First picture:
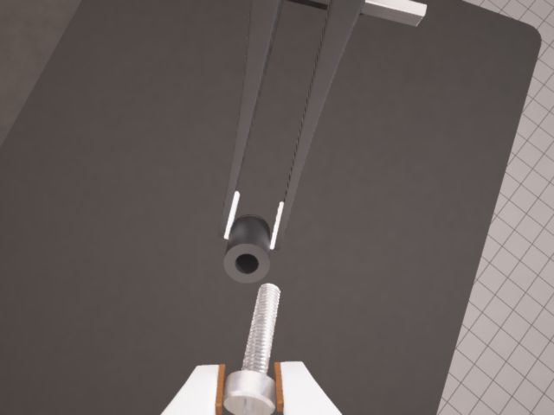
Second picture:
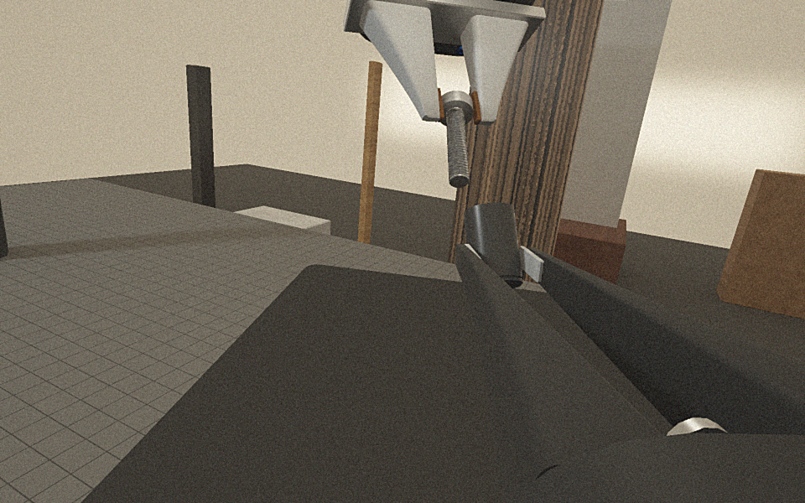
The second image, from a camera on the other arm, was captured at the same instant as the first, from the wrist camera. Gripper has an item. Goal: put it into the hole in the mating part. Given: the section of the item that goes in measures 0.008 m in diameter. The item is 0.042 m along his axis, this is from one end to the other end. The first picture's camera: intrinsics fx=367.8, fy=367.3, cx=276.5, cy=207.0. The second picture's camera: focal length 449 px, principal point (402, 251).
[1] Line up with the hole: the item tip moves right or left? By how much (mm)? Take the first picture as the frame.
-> left, 9.3 mm
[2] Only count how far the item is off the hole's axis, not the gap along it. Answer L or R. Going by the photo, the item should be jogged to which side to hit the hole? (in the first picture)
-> L
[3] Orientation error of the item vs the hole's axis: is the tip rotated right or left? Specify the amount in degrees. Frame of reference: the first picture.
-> right, 7 degrees
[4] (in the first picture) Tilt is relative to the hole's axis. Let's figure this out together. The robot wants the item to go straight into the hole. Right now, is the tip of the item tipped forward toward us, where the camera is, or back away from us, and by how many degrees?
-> Forward toward us, 14 degrees.
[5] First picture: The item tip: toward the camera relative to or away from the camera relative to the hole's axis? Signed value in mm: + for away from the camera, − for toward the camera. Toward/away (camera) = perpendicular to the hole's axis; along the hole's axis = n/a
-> +2.9
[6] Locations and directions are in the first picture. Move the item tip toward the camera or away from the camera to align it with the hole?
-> toward
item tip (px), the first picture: (269, 290)
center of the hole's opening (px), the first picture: (246, 263)
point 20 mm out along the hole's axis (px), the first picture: (243, 294)
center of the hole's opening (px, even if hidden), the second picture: (488, 211)
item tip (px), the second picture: (459, 182)
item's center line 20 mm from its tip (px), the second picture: (456, 142)
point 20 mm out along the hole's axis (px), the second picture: (483, 161)
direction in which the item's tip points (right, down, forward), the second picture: [-0.02, 0.87, -0.50]
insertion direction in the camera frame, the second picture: [0.06, 0.97, -0.25]
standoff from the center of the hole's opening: 12.6 mm
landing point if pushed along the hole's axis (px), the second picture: (462, 213)
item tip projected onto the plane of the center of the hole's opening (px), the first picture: (269, 271)
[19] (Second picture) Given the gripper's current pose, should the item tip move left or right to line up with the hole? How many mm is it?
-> right, 9.7 mm
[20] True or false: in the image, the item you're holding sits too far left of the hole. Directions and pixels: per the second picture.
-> True
